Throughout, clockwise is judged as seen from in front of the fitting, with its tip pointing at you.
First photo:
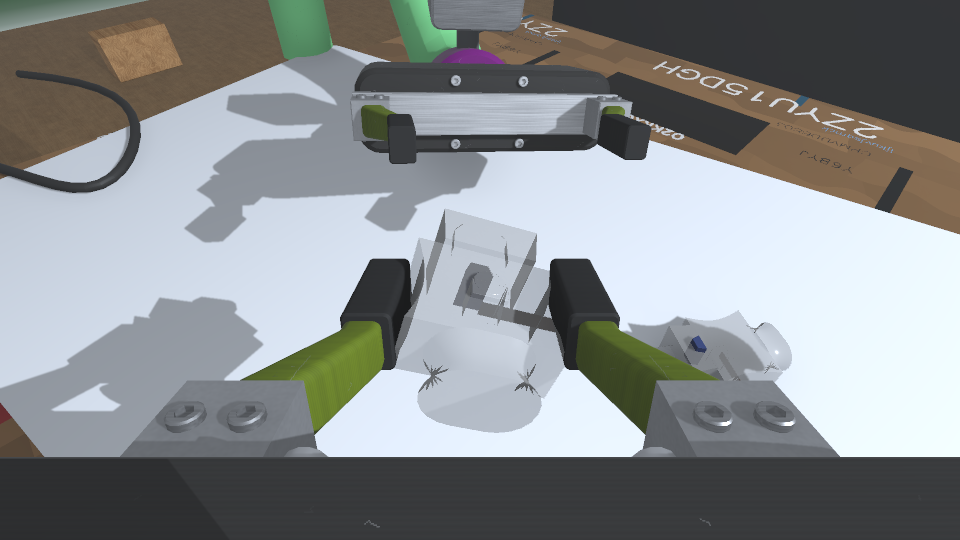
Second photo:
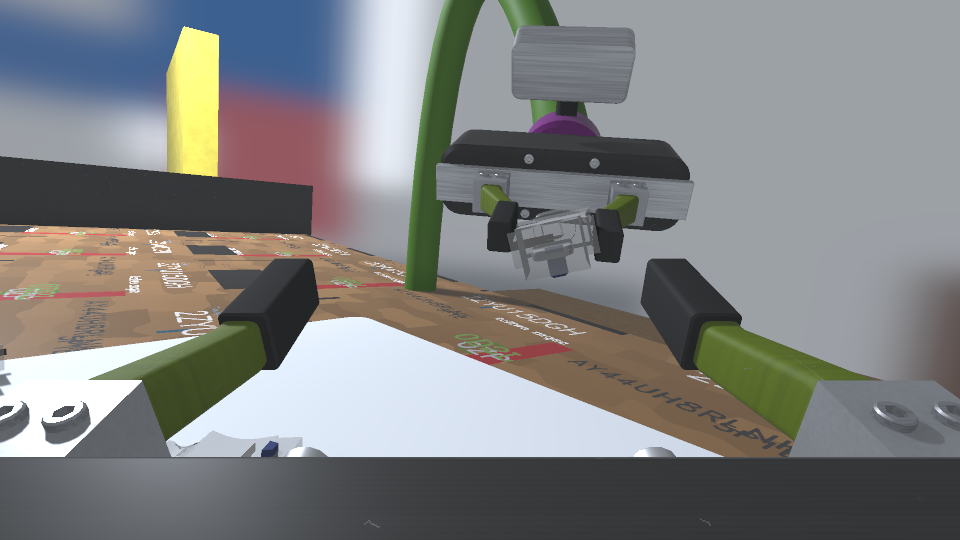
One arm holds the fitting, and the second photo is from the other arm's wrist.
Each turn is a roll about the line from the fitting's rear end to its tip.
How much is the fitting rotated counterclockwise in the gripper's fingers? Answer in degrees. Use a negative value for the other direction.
+18
